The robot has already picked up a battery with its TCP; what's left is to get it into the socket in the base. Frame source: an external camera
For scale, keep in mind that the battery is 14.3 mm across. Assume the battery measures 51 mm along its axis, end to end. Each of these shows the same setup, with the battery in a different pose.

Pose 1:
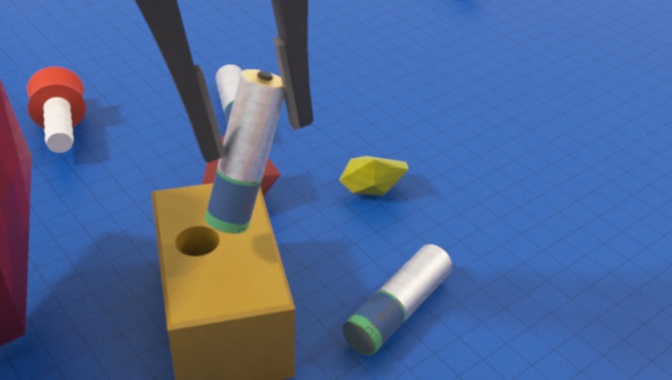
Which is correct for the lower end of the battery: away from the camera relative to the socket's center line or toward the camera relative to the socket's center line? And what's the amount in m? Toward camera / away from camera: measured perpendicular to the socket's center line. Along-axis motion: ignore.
Toward, 0.006 m

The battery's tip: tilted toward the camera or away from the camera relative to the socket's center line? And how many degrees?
Toward, 13°

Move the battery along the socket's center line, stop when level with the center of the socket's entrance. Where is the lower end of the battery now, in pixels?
(228, 250)

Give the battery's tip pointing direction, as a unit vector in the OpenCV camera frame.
[-0.28, 0.88, 0.39]

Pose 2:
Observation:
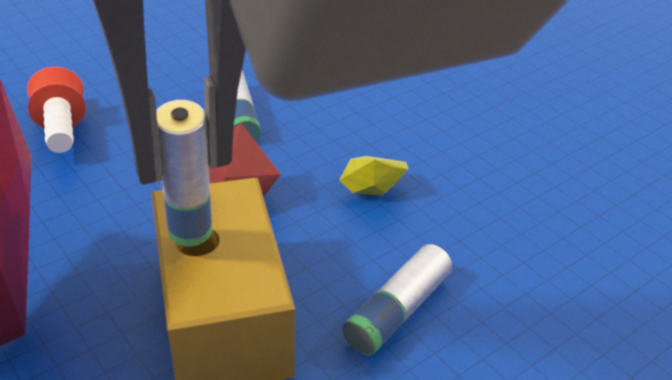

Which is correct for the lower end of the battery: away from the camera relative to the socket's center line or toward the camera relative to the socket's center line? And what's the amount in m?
Toward, 0.002 m

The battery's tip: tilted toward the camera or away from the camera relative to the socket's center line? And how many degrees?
Away, 8°

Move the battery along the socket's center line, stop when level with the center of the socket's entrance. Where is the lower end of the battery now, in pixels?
(191, 245)

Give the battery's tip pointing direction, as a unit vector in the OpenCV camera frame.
[-0.07, 0.68, 0.73]

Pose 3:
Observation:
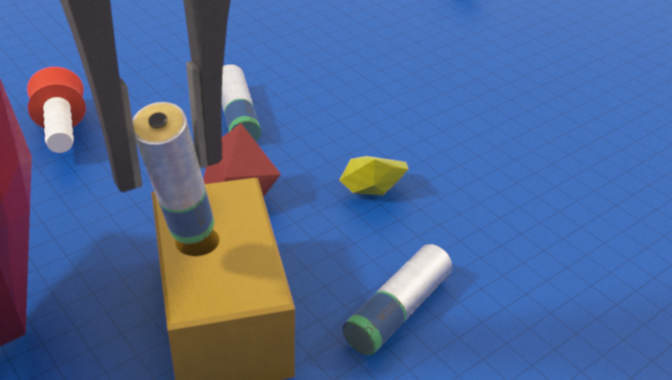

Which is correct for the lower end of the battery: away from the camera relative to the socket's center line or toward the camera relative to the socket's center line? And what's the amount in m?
Toward, 0.009 m

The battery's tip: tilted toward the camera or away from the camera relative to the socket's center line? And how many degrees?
Away, 14°

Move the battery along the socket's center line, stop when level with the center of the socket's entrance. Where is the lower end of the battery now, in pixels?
(195, 260)

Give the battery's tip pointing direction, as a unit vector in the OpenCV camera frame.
[0.03, 0.58, 0.82]

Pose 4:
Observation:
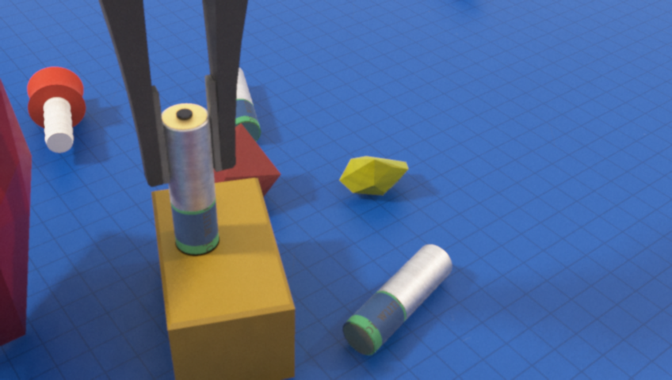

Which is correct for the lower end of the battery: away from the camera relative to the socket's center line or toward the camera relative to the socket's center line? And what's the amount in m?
0.000 m

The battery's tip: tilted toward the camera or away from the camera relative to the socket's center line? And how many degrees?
0°

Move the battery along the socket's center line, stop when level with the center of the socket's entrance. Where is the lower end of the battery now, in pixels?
(197, 240)

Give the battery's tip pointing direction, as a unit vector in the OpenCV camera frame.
[-0.03, 0.77, 0.64]

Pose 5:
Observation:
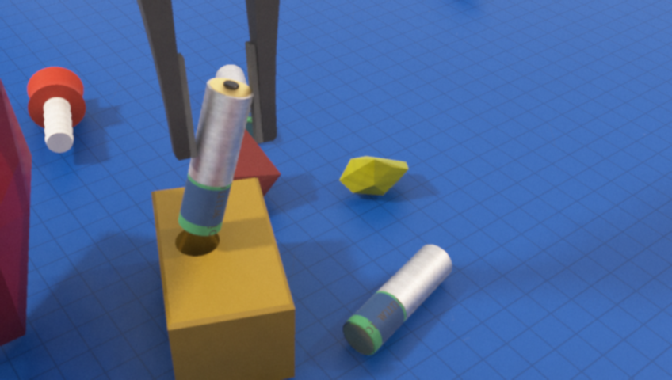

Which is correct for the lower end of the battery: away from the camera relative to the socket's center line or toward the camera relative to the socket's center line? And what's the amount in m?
Away, 0.001 m

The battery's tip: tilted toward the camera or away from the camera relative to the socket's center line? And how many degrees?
Toward, 9°

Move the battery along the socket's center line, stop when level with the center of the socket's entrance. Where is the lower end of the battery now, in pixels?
(201, 238)

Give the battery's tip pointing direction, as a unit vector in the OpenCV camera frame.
[-0.26, 0.85, 0.45]

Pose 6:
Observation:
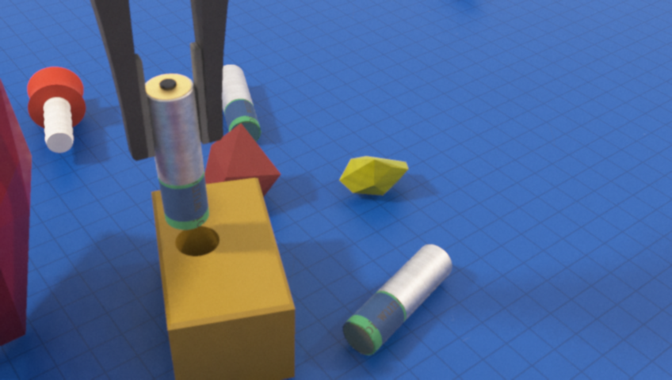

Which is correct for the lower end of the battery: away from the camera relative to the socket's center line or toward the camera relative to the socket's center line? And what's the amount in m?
Away, 0.001 m

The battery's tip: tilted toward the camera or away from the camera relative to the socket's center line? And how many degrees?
0°

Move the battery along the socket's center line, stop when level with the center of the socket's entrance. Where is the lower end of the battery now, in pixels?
(190, 239)

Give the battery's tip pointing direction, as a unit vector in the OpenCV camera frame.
[-0.01, 0.76, 0.65]

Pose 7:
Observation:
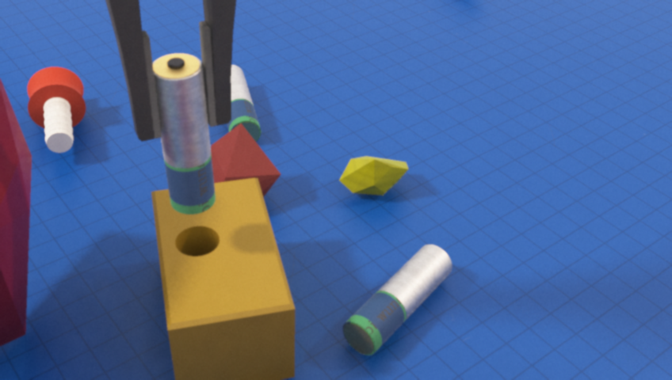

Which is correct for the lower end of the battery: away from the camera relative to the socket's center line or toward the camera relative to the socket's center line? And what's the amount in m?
0.000 m

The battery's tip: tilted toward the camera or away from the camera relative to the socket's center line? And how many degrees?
0°

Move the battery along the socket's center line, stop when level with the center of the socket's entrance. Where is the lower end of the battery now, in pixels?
(197, 240)

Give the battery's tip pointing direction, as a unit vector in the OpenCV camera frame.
[-0.02, 0.77, 0.64]

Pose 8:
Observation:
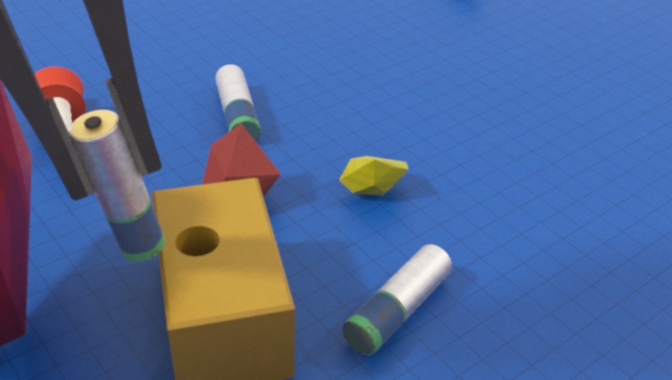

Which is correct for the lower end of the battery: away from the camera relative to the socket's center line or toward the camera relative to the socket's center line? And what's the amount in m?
Toward, 0.003 m

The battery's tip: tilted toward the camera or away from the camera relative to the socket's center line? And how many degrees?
0°

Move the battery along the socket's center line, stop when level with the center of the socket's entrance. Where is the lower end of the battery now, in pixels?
(145, 254)

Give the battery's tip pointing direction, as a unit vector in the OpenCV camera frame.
[0.12, 0.74, 0.66]
